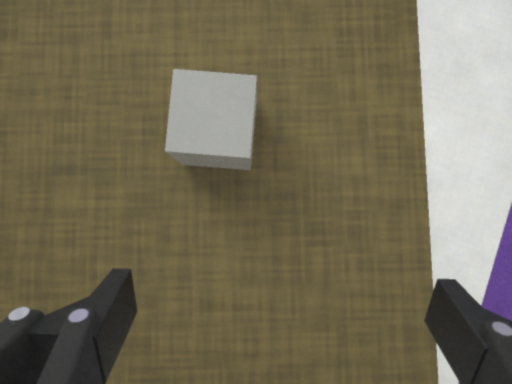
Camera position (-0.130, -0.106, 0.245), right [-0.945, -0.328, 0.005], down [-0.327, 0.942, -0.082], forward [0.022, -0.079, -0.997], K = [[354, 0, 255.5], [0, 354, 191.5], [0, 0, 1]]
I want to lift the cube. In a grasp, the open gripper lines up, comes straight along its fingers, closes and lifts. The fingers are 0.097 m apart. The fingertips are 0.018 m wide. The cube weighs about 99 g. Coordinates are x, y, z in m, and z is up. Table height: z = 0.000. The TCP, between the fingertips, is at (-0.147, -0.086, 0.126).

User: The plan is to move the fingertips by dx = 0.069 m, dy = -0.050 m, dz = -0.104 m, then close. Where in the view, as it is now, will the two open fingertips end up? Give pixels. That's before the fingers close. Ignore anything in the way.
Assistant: (114, 146) and (267, 151)

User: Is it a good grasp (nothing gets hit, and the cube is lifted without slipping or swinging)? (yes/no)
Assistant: yes
